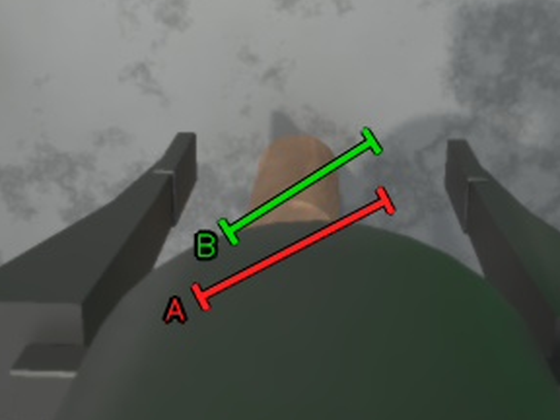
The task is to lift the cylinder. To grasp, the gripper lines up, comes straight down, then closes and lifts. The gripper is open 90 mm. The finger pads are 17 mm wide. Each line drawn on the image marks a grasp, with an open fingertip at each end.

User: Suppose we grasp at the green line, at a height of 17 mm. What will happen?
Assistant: It's held firmly, and lifts cleanly.
